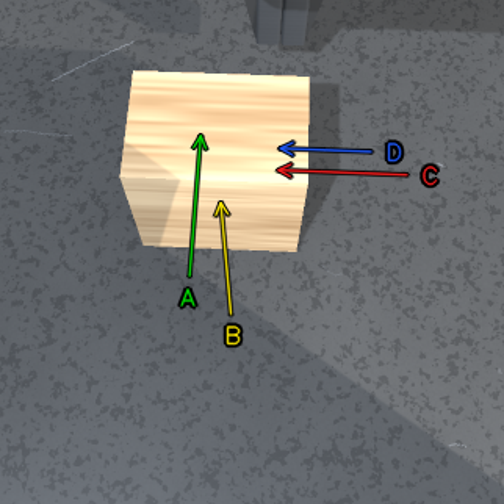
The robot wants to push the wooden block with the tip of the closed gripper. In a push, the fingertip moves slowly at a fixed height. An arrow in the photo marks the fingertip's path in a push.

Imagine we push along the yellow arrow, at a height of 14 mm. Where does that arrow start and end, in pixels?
From [230, 314] to [220, 202]

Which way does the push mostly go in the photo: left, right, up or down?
up

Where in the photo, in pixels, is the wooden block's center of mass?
[220, 167]

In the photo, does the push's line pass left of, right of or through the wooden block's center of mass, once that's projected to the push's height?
Through it

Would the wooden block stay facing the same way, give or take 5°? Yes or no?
Yes
